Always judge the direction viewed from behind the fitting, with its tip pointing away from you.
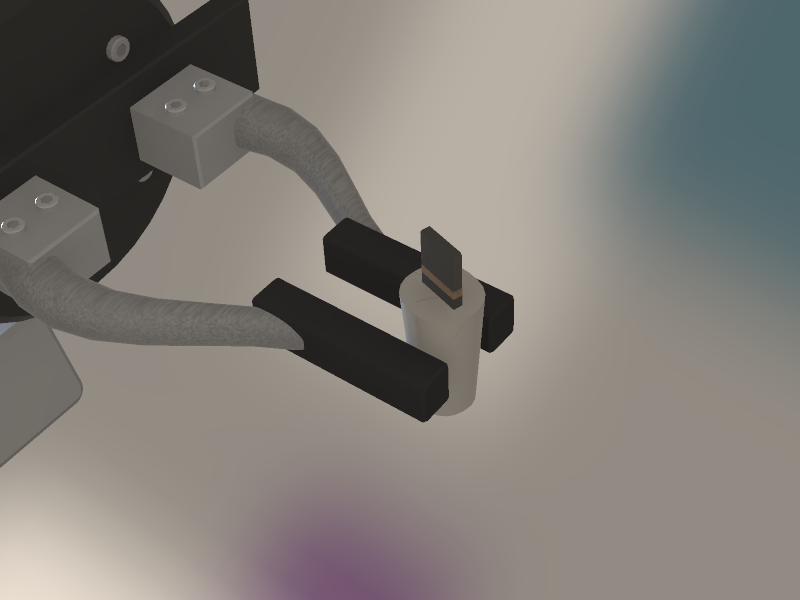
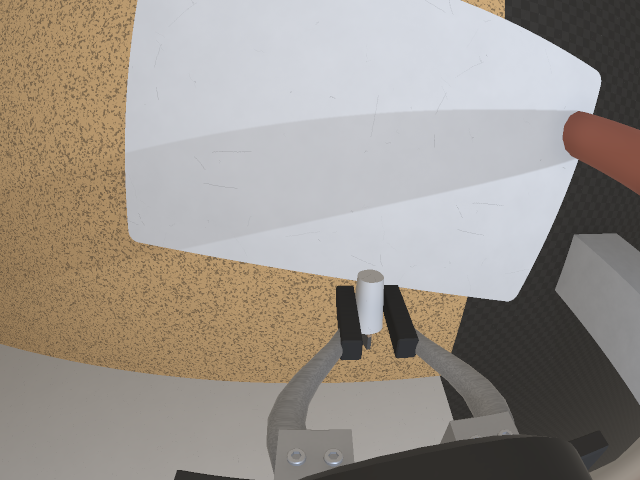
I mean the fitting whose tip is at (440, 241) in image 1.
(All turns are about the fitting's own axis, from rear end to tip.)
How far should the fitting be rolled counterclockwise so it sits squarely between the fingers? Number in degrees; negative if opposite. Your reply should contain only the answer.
-17
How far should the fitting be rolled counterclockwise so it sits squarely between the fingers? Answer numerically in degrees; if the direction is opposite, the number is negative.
-17
